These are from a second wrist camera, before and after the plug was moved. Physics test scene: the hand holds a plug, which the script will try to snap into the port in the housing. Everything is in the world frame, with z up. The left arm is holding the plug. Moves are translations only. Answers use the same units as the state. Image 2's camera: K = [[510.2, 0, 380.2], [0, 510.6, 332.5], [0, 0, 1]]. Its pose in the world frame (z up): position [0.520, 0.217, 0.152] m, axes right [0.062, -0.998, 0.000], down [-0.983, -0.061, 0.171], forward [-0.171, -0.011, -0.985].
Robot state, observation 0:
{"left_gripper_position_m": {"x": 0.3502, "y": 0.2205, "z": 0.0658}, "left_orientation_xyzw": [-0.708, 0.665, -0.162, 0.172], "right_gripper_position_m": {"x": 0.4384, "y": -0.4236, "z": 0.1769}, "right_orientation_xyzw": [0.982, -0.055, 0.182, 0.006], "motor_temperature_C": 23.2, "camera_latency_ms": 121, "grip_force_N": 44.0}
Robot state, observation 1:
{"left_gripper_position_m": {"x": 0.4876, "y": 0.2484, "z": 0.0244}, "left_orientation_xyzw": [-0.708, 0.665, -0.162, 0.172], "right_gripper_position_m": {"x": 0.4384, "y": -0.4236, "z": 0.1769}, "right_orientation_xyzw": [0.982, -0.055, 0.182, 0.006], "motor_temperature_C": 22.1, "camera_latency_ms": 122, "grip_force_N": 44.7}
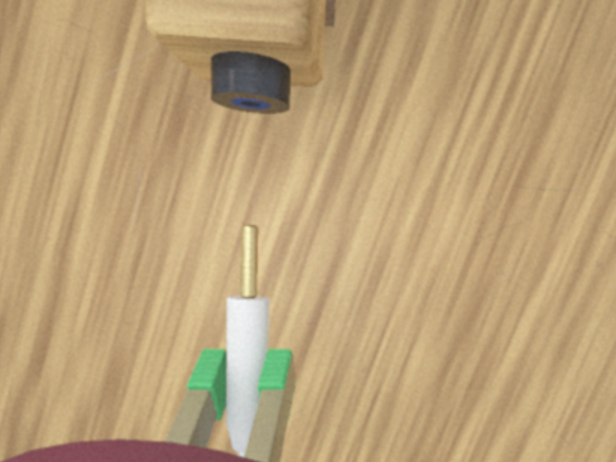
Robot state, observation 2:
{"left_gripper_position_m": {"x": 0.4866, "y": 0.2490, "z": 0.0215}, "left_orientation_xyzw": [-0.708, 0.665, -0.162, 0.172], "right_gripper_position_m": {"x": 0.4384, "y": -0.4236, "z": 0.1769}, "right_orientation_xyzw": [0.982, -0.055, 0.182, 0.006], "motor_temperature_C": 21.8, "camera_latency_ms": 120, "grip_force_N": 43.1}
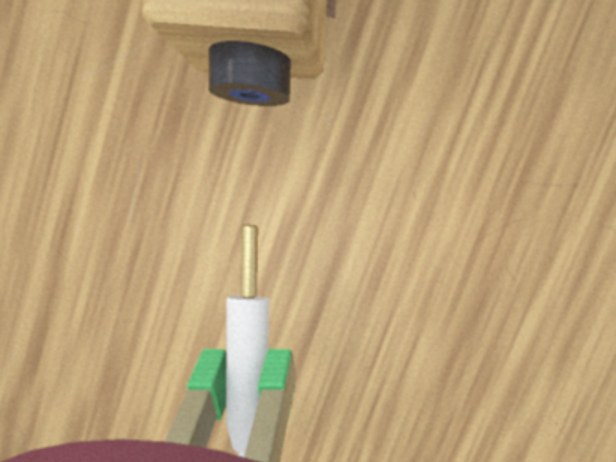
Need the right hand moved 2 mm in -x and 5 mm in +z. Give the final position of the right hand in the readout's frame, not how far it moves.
{"x": 0.4364, "y": -0.4236, "z": 0.1819}
